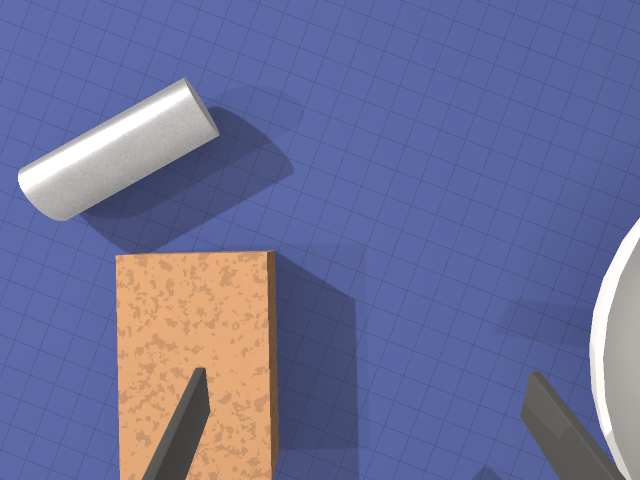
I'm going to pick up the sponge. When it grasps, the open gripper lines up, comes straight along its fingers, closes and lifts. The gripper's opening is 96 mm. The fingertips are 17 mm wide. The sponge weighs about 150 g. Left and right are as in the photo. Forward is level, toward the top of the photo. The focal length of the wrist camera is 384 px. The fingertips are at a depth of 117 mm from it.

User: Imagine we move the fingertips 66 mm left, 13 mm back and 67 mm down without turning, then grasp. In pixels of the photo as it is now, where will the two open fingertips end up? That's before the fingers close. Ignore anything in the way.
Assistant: (112, 362) and (311, 364)

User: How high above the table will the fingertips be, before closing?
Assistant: 9 mm

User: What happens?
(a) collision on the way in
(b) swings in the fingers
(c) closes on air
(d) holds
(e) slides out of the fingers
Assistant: d

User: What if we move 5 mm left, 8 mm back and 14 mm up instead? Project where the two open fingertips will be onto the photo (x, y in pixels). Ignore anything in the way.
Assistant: (176, 439) and (533, 444)
